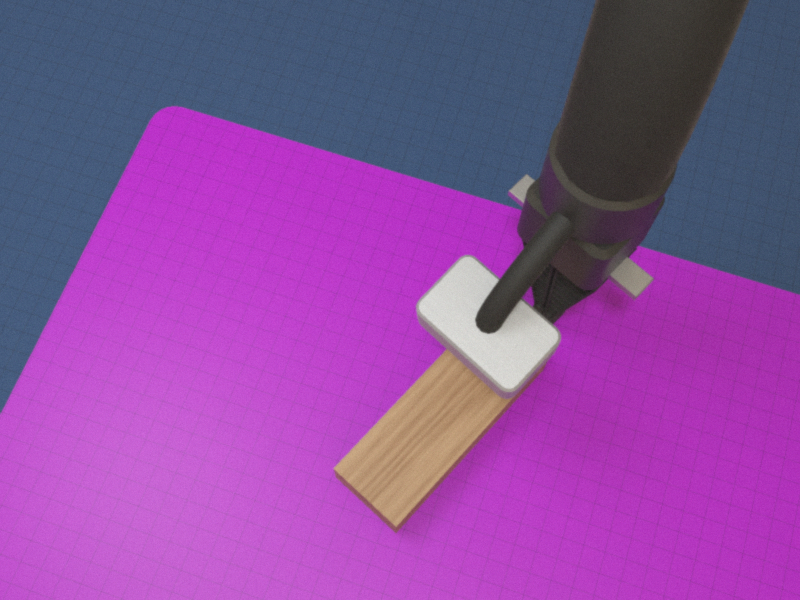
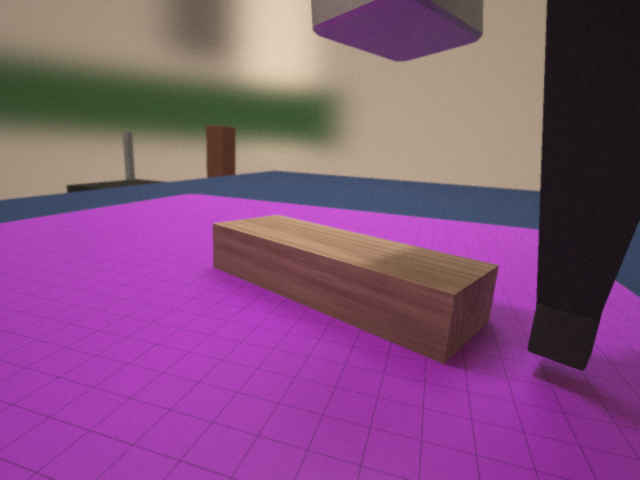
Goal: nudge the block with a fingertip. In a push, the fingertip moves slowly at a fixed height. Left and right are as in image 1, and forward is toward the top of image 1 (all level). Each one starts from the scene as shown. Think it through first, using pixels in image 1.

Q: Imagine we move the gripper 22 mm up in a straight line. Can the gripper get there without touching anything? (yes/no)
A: Path of the gripper's tip: [547, 312] to [553, 299]
Height above the table: 8 mm to 30 mm
Nothing is in the way.
Answer: yes

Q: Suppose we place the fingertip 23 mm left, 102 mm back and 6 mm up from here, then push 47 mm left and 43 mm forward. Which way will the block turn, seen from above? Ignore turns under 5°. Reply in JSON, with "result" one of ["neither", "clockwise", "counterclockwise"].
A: Center of mass: [442, 417]
Path: [520, 468] to [439, 397]
Looking along the push, its line passes 8 mm right of the center of mass.
Pushing on the right turns it counterclockwise.
Answer: {"result": "counterclockwise"}

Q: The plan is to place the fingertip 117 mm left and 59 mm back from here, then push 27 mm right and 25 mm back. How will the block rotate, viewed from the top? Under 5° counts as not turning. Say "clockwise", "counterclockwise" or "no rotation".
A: Center of mass: [442, 417]
Path: [363, 401] to [408, 440]
Looking along the push, its line passes 24 mm right of the center of mass.
Pushing on the right turns it counterclockwise.
Answer: counterclockwise

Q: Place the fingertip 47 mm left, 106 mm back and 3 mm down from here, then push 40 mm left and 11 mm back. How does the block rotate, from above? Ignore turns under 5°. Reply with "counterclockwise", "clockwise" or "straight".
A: Center of mass: [442, 417]
Path: [479, 478] to [412, 497]
Looking along the push, its line passes 40 mm left of the center of mass.
Pushing on the left turns it clockwise.
Answer: clockwise

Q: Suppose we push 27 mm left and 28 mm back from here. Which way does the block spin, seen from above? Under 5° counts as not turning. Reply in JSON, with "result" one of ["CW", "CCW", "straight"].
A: Center of mass: [442, 417]
Path: [547, 312] to [507, 353]
The line of the push goes through the center of mass.
That leaves almost no lever to turn it.
Answer: {"result": "straight"}
